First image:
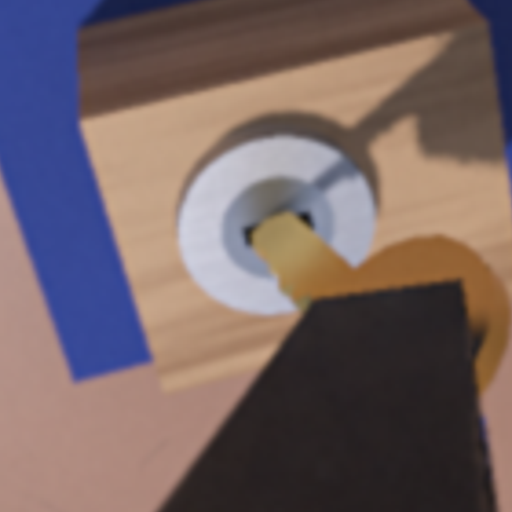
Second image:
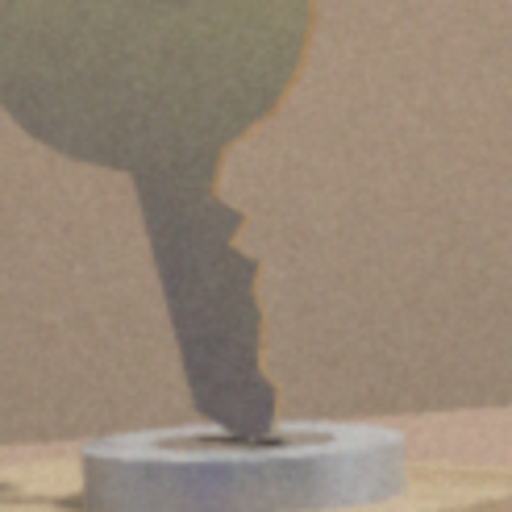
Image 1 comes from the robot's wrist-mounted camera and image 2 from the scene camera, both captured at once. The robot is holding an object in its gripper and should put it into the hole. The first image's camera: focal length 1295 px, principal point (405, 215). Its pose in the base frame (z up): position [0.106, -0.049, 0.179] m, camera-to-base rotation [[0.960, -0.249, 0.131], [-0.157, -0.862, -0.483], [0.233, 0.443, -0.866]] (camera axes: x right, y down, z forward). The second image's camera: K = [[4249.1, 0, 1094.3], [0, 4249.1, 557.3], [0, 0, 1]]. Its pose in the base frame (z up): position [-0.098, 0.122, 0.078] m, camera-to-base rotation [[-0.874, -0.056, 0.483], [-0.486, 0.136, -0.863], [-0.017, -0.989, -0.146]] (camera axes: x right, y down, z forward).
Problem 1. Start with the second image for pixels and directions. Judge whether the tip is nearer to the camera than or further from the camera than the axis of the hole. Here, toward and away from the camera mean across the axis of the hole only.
nearer
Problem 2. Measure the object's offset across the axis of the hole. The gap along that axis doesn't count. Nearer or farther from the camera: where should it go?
farther
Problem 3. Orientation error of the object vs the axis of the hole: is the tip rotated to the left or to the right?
right
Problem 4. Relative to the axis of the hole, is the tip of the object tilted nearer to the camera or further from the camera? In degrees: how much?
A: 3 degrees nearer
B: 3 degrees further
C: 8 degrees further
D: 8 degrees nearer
D
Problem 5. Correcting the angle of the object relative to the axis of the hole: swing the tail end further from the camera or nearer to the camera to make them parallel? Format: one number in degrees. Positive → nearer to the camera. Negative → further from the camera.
8
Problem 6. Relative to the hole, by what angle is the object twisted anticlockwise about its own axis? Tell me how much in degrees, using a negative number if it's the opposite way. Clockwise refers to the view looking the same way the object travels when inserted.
30
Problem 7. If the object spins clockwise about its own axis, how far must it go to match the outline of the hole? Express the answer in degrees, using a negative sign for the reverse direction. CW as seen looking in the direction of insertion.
30
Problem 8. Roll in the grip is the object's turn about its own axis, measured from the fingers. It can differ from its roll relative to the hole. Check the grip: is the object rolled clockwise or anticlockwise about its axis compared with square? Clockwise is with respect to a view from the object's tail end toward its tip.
anticlockwise
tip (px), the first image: (263, 232)
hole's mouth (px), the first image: (278, 228)
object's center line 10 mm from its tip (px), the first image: (296, 263)
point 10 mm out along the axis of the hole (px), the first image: (291, 268)
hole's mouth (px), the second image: (242, 441)
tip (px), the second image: (259, 435)
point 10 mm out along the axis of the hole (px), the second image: (236, 307)
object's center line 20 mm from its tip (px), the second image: (188, 175)
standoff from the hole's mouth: 0.5 mm
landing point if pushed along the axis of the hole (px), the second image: (259, 442)
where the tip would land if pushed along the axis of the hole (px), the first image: (262, 230)
